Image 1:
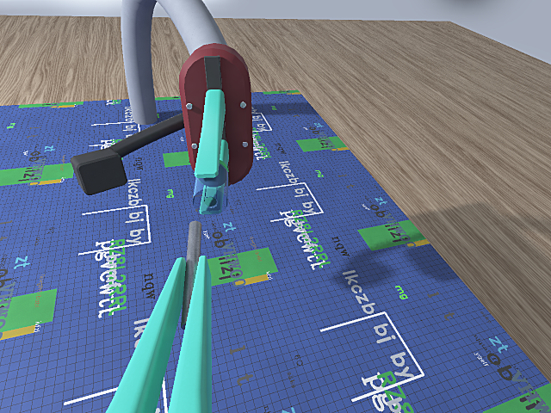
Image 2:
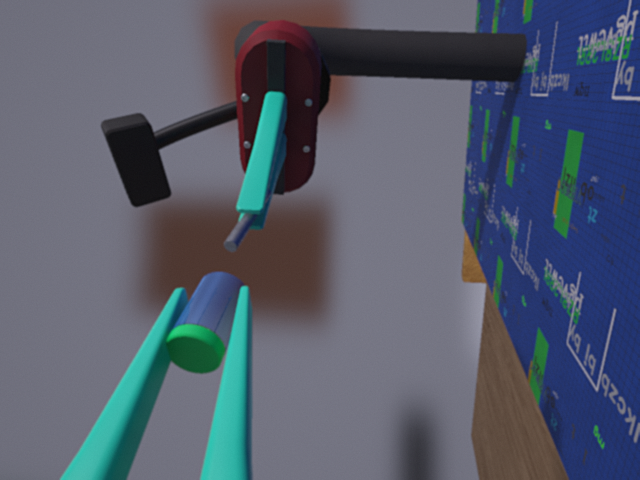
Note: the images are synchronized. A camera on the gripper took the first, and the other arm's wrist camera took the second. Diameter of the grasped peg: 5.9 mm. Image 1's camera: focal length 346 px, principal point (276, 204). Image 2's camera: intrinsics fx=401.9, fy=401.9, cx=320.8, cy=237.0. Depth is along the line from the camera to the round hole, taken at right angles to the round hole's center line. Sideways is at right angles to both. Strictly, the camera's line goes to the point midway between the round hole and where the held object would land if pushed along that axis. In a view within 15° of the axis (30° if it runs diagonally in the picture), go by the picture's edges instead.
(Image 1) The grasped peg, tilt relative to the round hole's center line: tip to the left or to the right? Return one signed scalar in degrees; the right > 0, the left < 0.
-2
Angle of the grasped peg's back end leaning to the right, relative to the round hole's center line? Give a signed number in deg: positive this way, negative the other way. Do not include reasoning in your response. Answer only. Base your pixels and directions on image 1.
2
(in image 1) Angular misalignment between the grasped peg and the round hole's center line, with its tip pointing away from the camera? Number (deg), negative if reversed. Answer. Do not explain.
-1
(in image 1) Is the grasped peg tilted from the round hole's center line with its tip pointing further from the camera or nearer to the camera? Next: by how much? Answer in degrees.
1° nearer
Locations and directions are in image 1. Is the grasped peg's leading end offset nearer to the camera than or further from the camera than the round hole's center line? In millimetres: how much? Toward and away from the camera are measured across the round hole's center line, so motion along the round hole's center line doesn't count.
2.7 mm nearer
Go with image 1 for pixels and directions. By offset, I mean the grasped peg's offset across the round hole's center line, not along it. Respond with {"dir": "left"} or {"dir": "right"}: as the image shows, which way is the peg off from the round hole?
{"dir": "left"}
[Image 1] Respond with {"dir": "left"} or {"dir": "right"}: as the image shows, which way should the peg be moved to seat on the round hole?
{"dir": "right"}
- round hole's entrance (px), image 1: (210, 202)
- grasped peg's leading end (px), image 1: (195, 224)
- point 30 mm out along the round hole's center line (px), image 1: (207, 242)
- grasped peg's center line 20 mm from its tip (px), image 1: (193, 256)
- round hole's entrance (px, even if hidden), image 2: (224, 291)
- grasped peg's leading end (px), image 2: (230, 246)
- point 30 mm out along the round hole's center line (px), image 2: (246, 246)
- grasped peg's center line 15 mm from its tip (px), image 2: (242, 228)
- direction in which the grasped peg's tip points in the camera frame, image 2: [-0.16, 0.52, -0.84]
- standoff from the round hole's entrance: 21.5 mm
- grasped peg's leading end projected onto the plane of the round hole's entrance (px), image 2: (212, 279)
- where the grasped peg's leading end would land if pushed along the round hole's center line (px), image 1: (198, 197)
